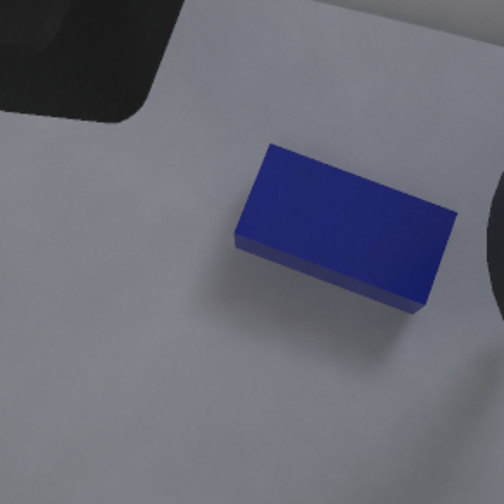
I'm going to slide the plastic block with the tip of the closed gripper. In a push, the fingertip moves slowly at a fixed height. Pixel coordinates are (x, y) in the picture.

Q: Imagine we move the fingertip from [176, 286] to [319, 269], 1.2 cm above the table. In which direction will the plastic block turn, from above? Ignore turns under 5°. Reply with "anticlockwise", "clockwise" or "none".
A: none
